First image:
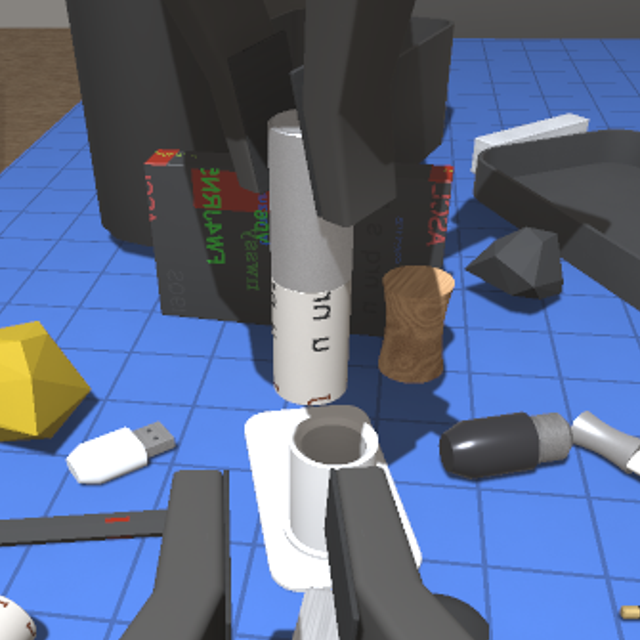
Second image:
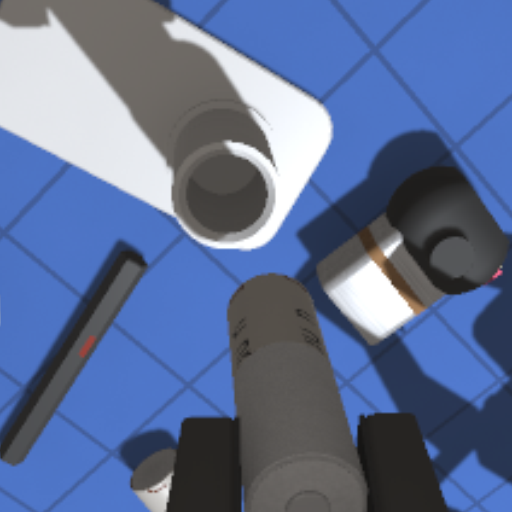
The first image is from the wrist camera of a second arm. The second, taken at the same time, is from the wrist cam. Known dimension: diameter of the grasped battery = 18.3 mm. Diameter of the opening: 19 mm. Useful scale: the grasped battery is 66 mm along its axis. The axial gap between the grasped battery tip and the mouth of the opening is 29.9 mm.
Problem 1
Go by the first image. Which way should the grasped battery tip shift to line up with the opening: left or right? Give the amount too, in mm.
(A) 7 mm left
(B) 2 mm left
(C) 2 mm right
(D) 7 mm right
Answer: D
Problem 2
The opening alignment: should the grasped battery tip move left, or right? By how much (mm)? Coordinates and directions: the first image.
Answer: 7 mm right
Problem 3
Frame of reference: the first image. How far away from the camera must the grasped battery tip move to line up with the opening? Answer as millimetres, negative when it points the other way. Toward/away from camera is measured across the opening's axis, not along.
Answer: 16
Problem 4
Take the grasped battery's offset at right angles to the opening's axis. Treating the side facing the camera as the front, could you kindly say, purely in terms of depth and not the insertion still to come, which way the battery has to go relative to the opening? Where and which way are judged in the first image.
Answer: Toward the back
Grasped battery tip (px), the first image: (310, 385)
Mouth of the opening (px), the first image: (333, 440)
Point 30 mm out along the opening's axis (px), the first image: (336, 351)
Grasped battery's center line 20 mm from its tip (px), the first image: (311, 315)
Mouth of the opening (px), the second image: (227, 197)
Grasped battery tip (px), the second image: (270, 312)
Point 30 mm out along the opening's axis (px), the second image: (232, 244)
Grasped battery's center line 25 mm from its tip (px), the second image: (281, 371)
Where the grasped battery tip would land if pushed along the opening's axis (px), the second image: (260, 259)
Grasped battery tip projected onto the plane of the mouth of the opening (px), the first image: (309, 476)
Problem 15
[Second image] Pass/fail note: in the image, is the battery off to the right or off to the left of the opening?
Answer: Off to the right
